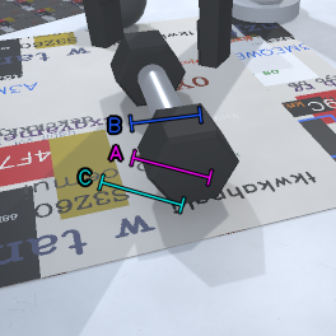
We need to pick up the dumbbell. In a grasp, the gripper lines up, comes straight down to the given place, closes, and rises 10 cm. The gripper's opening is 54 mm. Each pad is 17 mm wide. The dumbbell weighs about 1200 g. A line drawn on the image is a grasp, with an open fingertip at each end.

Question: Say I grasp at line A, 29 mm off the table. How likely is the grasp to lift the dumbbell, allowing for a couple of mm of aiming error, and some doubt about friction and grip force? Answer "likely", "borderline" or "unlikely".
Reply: unlikely
